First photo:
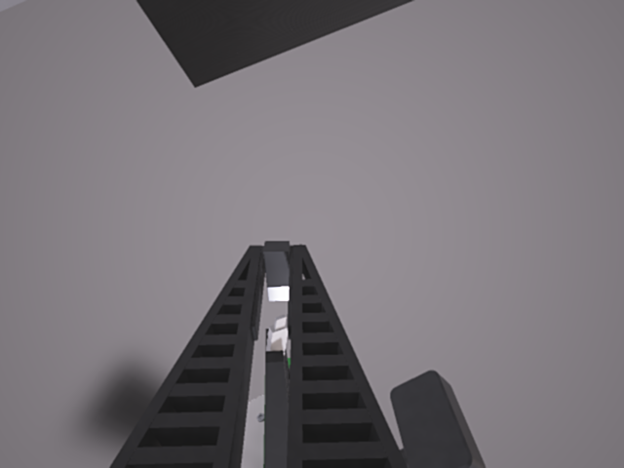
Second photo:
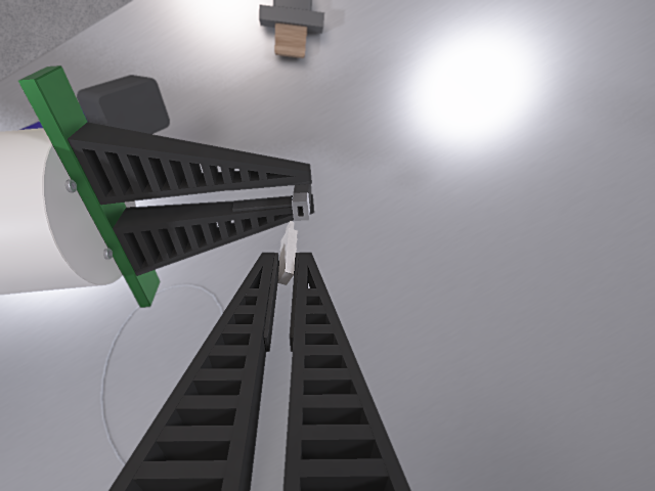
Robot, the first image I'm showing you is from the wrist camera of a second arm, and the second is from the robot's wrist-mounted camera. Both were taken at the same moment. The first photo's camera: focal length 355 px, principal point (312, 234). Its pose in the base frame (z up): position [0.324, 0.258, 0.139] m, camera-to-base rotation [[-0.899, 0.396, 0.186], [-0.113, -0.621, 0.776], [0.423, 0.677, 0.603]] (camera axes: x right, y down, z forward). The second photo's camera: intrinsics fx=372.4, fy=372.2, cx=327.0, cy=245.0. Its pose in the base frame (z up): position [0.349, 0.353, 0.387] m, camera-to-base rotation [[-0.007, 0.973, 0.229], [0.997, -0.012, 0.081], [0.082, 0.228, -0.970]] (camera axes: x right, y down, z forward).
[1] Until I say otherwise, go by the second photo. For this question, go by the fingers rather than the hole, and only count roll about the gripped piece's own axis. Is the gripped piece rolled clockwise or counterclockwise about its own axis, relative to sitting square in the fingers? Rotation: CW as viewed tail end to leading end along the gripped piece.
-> Clockwise
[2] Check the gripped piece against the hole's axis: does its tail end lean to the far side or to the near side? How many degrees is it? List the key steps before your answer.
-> Leading end at (290, 225)
20 mm back along its center line: (286, 264)
If it were straight, that would be at (284, 258)
The difference has a component of 6.4 px to the far side
At about 2.13 px/mm, that's 6.4 / 2.13 = 3.0 mm
Its tail end leans asin(3.0 / 20) = 9° that way, so its leading end points to the near side
Answer: 9° to the far side
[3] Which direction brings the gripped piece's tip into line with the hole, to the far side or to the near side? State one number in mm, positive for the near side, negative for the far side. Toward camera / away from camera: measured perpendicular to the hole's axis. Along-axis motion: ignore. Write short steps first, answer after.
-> The second photo: leading end at (290, 225), hole at (300, 211)
The first photo: leading end at (280, 317), hole at (280, 294)
Let g be the gap along the axis, d the offset away from the second photo's camera, and s the offset to the right in the second photo
s ≈ -3.4 mm
In the second photo it looks 5.8 mm out along the axis: 0.55 g + 0.83 d + 0.02 s = 5.8
In the first photo it looks 9.0 mm out along the axis: 0.73 g + 0.08 d - 0.68 s = 9.0
Solving: g = 9.0 mm, d = 1.1 mm
Answer: 1.1
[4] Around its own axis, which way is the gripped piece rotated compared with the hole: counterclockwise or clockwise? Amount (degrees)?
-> 30° clockwise
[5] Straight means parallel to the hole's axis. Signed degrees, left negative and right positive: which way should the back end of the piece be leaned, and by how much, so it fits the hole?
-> -3°
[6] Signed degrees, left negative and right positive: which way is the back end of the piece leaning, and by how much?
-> +3°
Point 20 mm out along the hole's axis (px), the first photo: (282, 328)
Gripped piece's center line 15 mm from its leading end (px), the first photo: (276, 341)
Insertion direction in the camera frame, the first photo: [0.00, -0.83, -0.56]
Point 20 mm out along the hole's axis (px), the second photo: (296, 241)
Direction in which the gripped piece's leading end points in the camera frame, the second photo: [-0.01, -0.74, 0.67]
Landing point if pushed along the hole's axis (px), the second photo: (292, 212)
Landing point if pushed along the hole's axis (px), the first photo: (279, 300)
